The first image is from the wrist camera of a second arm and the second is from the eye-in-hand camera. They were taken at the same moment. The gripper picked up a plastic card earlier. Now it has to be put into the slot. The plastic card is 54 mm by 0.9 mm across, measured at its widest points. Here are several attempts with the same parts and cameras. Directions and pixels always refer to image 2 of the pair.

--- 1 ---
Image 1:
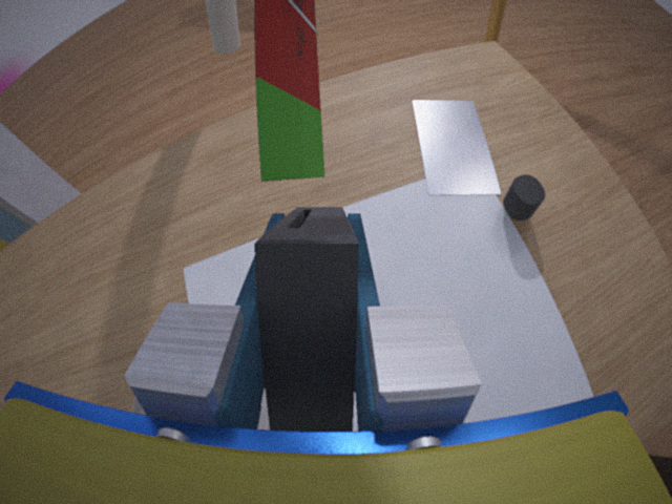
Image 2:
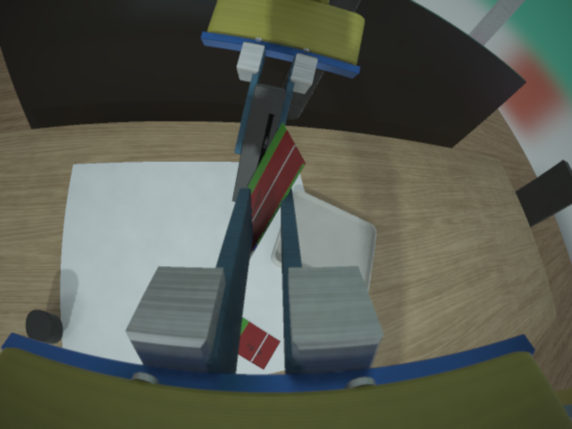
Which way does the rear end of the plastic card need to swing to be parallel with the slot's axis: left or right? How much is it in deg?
left, 4 deg
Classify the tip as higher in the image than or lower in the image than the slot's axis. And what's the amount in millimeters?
0 mm
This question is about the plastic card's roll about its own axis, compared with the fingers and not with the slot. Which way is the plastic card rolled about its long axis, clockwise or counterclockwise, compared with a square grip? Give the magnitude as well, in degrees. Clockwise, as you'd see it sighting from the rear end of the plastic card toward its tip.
clockwise, 29 deg
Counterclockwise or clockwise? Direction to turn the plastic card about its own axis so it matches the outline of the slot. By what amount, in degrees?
counterclockwise, 15 deg
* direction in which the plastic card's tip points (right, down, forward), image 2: [-0.09, -0.45, 0.89]

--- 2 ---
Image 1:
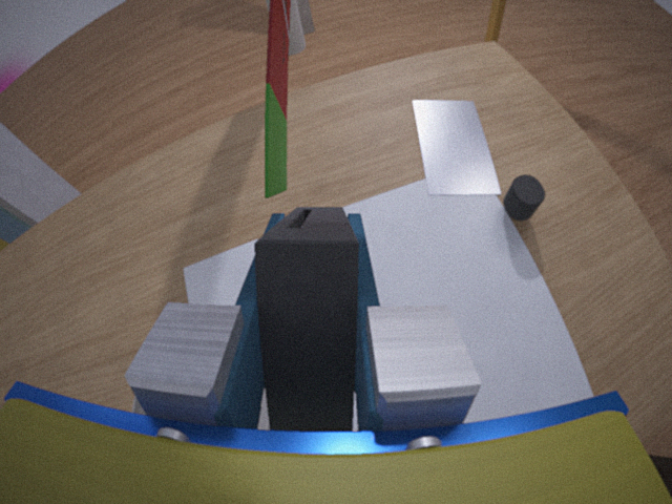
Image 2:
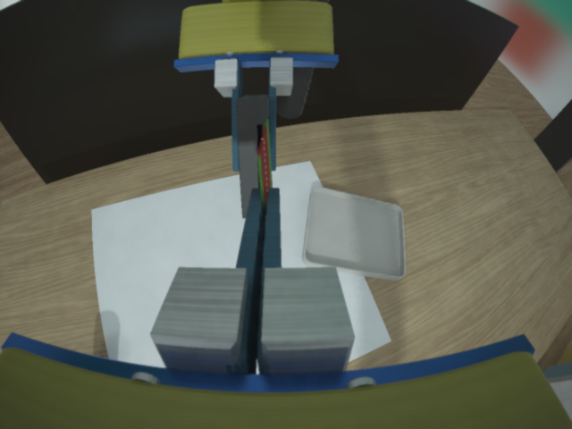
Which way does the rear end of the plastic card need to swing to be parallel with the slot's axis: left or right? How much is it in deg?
0 deg
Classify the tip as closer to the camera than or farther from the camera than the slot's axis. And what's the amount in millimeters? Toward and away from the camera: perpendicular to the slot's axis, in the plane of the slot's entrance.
closer, 7 mm
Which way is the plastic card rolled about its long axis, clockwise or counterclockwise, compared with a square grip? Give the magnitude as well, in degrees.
counterclockwise, 3 deg
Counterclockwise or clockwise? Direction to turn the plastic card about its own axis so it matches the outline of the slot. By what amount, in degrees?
clockwise, 3 deg
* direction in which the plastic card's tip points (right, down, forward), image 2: [-0.03, -0.44, 0.90]

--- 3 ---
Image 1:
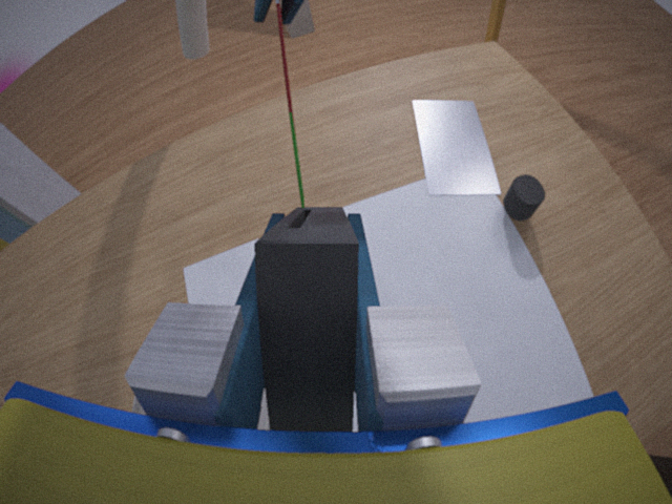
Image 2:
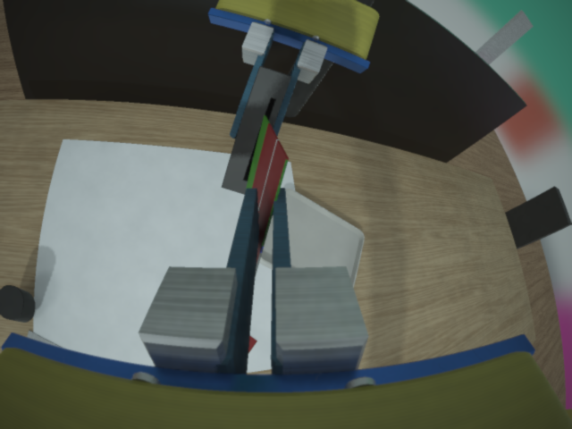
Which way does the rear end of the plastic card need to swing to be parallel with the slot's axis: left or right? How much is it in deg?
left, 7 deg
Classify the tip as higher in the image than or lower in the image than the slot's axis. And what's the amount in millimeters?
lower, 9 mm
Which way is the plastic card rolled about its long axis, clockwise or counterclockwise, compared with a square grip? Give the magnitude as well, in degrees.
clockwise, 15 deg
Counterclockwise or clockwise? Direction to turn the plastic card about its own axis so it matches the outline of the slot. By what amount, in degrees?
clockwise, 4 deg
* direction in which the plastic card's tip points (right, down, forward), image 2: [-0.15, -0.48, 0.86]
